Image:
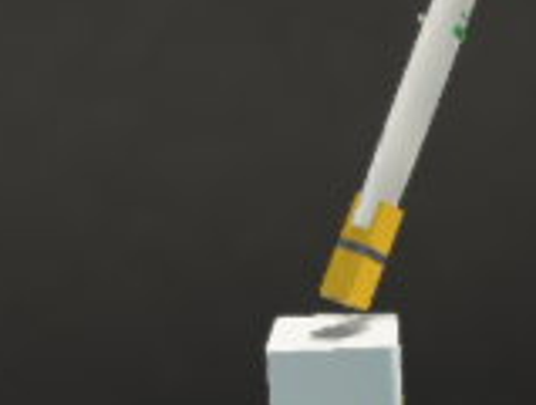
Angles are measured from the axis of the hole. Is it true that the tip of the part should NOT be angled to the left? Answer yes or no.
yes

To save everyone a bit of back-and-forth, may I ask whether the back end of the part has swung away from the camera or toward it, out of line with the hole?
Away

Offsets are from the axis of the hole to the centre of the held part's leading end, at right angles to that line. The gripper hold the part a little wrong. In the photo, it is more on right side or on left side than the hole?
Right side

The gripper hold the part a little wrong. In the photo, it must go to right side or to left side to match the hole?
Left side

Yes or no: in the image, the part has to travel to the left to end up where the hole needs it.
Yes
